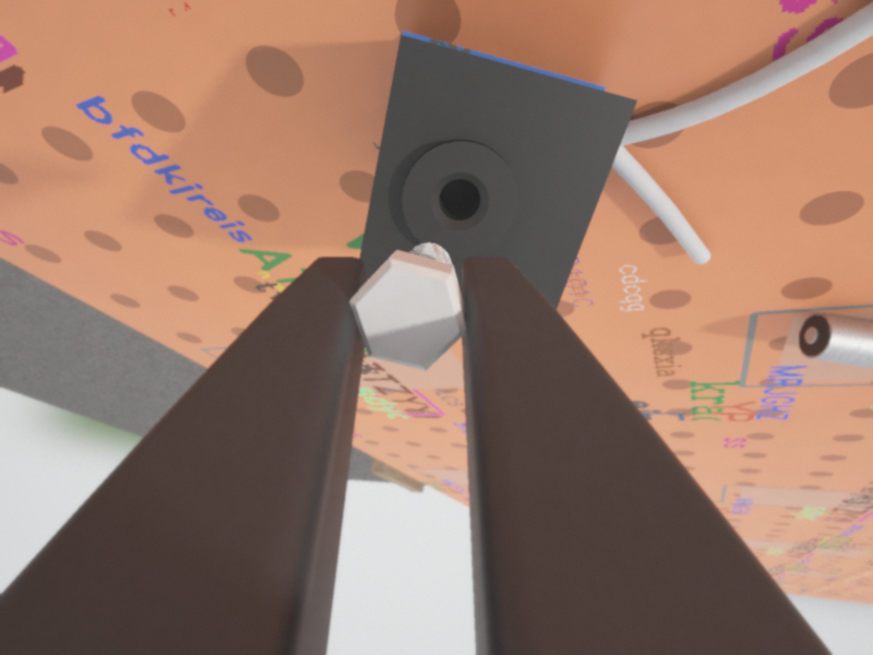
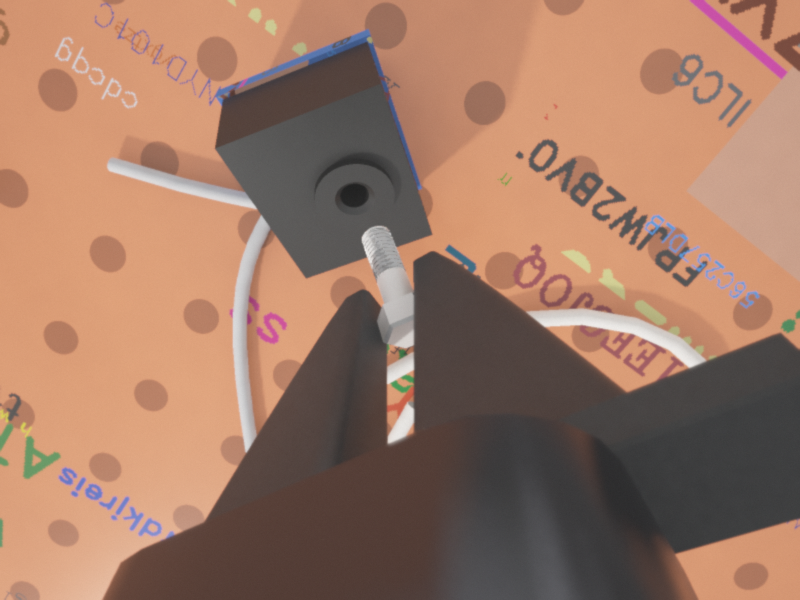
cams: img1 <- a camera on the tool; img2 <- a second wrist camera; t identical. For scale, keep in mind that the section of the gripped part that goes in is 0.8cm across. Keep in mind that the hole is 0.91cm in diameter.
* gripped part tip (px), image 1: (428, 264)
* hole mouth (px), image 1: (460, 202)
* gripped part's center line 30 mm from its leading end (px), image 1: (409, 314)
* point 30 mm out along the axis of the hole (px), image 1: (467, 247)
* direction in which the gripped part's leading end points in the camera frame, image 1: [0.06, -0.31, 0.95]
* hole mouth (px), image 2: (355, 199)
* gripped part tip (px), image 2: (375, 236)
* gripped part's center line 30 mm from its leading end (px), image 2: (410, 328)
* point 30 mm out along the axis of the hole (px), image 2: (366, 266)
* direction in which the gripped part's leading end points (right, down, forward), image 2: [-0.30, -0.78, 0.55]
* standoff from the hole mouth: 26 mm
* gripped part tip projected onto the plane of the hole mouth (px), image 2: (364, 178)
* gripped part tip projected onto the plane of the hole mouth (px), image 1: (430, 222)
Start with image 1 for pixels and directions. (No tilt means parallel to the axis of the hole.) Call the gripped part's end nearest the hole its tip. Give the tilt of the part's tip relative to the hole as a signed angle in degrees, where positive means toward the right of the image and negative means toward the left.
+4°
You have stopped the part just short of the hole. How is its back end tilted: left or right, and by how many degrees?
Left, 4°
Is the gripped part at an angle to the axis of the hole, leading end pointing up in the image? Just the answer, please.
no
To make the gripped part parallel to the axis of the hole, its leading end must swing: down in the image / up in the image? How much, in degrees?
up, 9°
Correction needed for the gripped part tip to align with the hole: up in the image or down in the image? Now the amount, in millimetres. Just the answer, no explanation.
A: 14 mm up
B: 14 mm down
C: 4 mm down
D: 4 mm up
D
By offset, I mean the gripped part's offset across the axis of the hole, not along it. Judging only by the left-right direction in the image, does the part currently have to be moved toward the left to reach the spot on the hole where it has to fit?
No
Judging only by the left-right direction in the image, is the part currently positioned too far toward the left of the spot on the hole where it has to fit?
Yes
